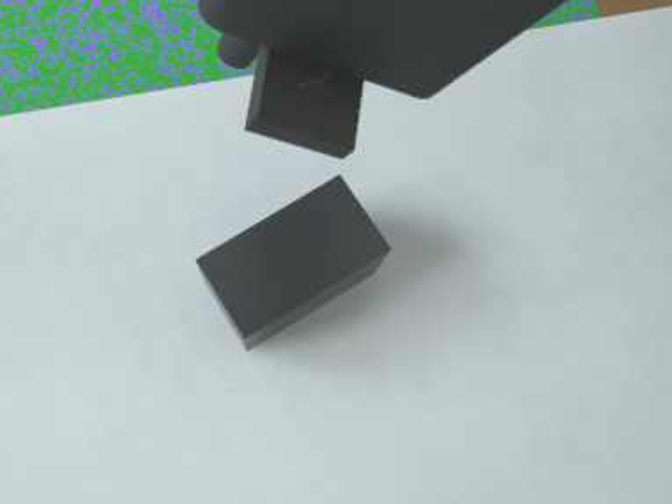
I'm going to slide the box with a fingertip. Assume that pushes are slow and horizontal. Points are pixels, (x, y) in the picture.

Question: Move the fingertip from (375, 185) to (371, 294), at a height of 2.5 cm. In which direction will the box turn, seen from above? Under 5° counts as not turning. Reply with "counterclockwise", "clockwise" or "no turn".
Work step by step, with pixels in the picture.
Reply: In the picture, it goes mostly down.
The center of mass is at (291, 267).
The push's line passes right of the center of mass.
Pushing down, right of the center of mass, turns it clockwise.
Answer: clockwise
